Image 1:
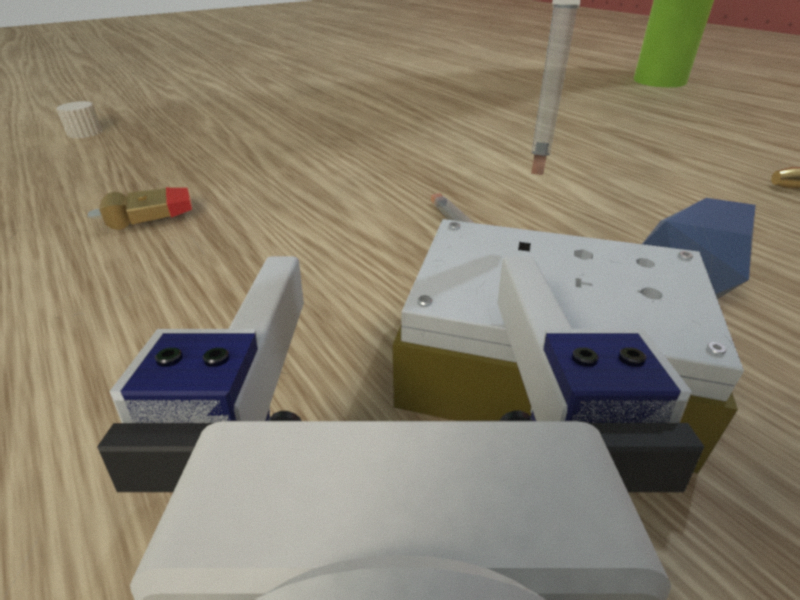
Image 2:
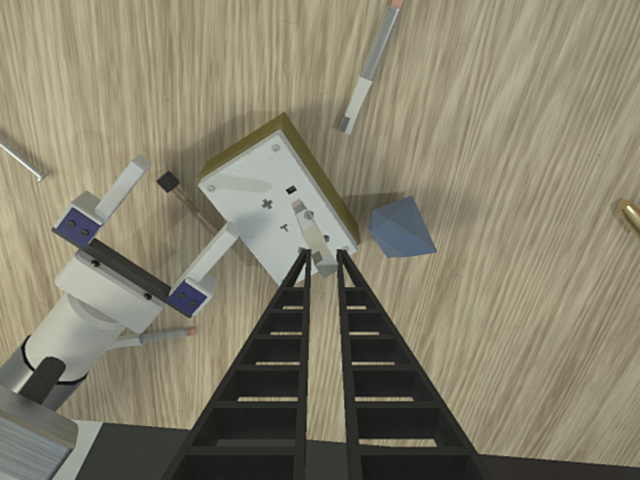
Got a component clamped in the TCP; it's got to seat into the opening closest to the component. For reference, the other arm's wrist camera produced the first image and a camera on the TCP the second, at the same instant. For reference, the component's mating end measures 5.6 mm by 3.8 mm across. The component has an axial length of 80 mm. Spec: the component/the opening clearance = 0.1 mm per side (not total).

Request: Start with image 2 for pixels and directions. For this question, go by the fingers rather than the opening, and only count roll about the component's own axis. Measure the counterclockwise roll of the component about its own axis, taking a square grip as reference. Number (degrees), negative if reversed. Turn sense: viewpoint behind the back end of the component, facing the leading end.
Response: +31
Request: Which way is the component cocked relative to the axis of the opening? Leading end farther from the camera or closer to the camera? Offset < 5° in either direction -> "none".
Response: farther
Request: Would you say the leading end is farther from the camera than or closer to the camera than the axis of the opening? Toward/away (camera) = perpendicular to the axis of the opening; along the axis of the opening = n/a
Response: closer
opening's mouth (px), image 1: [524, 246]
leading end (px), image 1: [537, 173]
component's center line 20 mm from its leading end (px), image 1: [548, 106]
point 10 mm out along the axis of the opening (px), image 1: [528, 220]
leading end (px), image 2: [296, 203]
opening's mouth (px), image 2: [291, 190]
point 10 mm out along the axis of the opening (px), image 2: [290, 196]
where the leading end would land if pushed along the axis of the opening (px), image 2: [298, 186]
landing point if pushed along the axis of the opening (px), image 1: [526, 239]
